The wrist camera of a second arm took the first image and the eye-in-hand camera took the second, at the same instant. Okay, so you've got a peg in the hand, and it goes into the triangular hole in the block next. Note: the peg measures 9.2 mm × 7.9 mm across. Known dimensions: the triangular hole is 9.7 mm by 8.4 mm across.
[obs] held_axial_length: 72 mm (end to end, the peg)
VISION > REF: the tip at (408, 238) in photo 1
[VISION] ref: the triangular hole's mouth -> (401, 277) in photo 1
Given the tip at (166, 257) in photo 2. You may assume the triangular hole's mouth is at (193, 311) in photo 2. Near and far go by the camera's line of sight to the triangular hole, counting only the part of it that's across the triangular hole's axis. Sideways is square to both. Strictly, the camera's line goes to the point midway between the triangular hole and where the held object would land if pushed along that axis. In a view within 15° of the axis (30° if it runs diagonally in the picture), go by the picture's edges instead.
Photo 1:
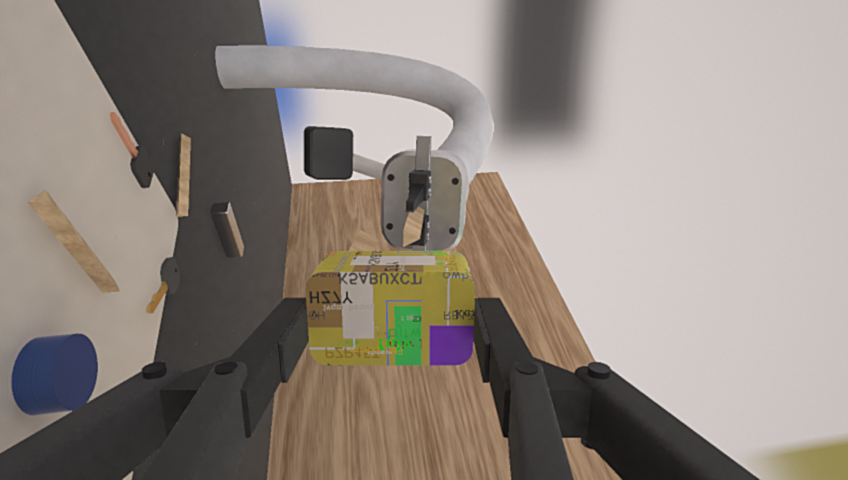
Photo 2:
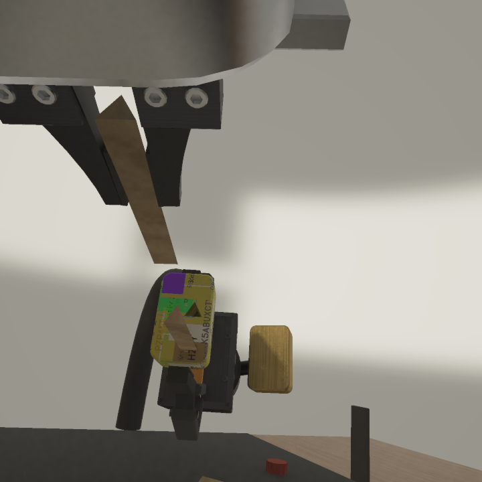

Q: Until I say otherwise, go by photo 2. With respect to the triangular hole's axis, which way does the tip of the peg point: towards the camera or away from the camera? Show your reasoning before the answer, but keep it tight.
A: If it were straight, the peg would be seen about 27° from end-on
It's seen about 29° from end-on
Its rear end leans 29 - 27 = 2° away from the camera, so its tip points towards the camera
Answer: towards
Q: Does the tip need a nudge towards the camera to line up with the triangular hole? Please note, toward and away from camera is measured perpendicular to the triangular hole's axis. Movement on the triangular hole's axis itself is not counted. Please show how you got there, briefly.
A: Photo 2: tip at (166, 257), triangular hole at (193, 311)
Photo 1: tip at (408, 238), triangular hole at (401, 277)
Let g be the gap along the axis, d the offset away from photo 2's camera, and s the offset to the right in photo 2
s ≈ -3.1 mm
In photo 2 it looks 22.9 mm out along the axis: 0.31 g + 0.95 d + 0.02 s = 22.9
In photo 1 it looks 19.2 mm out along the axis: 0.33 g - 0.28 d + 0.9 s = 19.2
Solving: g = 68.2 mm, d = 1.9 mm
Answer: yes
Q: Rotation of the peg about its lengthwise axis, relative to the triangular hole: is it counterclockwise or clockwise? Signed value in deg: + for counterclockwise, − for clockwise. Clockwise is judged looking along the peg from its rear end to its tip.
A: 2
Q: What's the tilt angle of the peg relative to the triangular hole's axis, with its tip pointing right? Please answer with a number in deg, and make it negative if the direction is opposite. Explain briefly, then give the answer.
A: Tip at (166, 257)
50 mm back along its center line: (138, 174)
If it were straight, that would be at (136, 179)
The difference has a component of 3.5 px right
At about 3.77 px/mm, that's 3.5 / 3.77 = 0.9 mm
Its rear end leans asin(0.9 / 50) = 1° that way, so its tip points left
Answer: -1
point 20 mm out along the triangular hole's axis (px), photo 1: (403, 260)
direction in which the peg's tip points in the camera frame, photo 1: [-0.03, 0.26, -0.97]
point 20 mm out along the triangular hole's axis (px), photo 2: (189, 299)
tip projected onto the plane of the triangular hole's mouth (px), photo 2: (186, 310)
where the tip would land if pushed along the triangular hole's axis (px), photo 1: (402, 287)
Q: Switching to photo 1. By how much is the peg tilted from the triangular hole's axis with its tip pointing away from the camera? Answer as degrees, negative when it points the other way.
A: 1
